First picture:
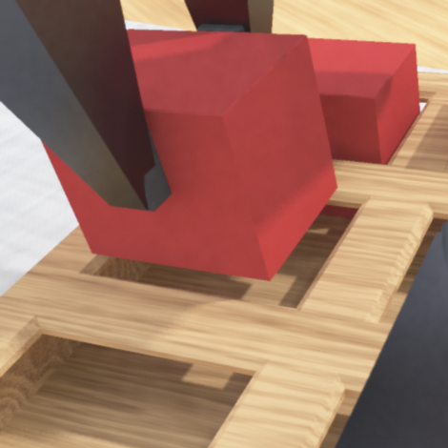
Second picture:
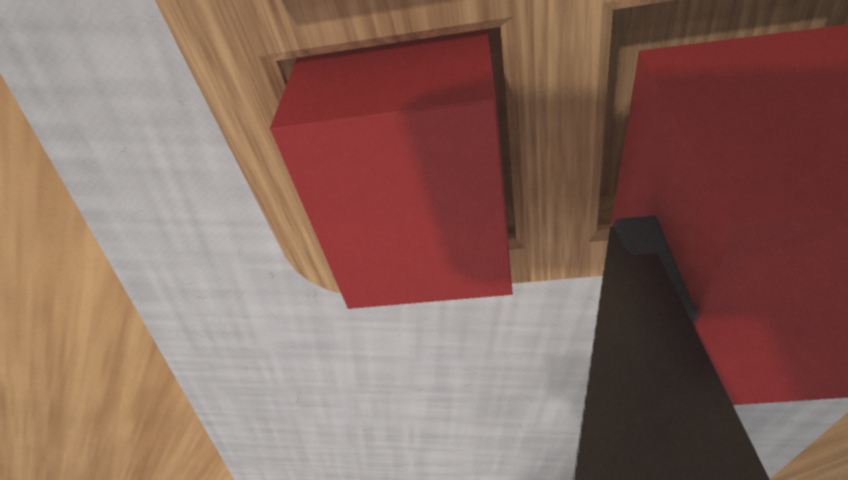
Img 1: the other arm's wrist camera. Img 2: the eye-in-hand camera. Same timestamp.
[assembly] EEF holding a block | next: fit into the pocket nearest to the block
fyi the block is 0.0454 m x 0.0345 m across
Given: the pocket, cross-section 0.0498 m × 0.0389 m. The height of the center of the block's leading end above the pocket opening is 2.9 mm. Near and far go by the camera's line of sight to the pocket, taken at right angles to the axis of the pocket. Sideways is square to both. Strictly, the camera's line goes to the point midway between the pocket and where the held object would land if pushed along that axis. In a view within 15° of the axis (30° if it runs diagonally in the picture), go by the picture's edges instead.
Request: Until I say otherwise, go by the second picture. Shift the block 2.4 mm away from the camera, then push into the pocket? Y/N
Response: No. That move goes the wrong way. Tilt the block's tail end 3° toward the camera, pivoting on its leading end. Shift the block 2.4 mm toward the camera. Then guide it straight in.

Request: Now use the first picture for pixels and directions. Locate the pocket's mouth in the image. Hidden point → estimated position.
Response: [232, 232]

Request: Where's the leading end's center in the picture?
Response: [218, 220]

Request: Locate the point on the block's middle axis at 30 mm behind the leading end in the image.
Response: [181, 104]

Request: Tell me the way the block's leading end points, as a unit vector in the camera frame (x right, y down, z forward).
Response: [0.12, 0.80, 0.59]

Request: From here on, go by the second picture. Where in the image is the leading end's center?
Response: [716, 151]

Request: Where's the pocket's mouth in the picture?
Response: [713, 129]

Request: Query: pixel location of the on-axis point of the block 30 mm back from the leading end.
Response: [790, 278]

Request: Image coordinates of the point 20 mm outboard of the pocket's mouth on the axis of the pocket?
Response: [756, 201]

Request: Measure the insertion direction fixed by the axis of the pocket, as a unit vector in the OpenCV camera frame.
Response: [0.02, -0.71, 0.70]

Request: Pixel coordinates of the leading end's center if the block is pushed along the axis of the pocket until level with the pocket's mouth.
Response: [711, 141]

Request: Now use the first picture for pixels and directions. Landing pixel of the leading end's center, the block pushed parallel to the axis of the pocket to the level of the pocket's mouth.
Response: [221, 230]

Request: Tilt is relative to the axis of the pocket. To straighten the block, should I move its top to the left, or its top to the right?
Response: Top to the right

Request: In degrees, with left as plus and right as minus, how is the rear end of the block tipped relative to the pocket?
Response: +3°
